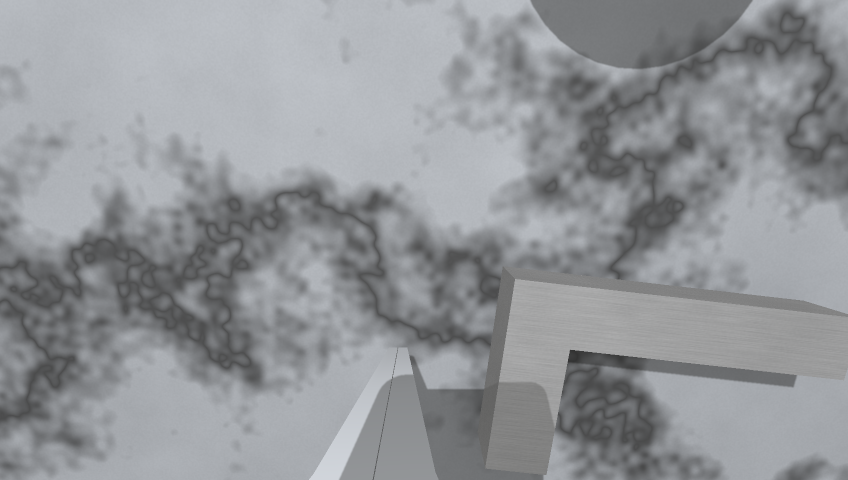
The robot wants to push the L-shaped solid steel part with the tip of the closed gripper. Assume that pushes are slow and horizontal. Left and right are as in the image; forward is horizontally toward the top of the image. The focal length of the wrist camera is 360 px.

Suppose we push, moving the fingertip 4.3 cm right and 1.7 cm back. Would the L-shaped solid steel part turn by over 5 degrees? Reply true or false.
true

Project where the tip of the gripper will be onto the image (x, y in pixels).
[525, 404]

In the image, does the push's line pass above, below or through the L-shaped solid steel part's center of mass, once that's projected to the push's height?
Below it

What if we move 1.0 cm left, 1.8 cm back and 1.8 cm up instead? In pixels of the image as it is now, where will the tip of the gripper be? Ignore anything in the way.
[360, 444]

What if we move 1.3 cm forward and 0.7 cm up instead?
[395, 328]
